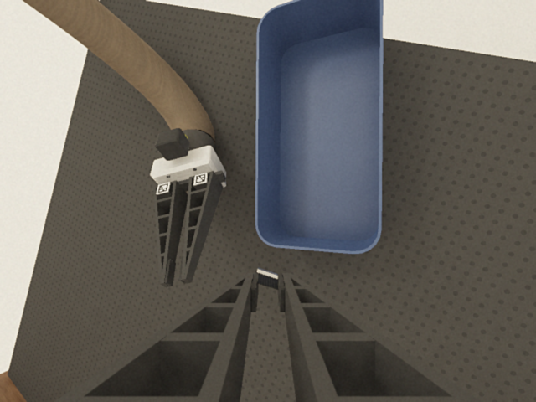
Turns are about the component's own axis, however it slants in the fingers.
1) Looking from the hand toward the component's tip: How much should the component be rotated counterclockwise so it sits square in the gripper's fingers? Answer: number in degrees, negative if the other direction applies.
18.4
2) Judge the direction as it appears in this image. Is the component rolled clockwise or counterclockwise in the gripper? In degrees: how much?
18.4 degrees clockwise
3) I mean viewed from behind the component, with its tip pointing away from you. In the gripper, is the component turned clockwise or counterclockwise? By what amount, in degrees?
18.4 degrees clockwise
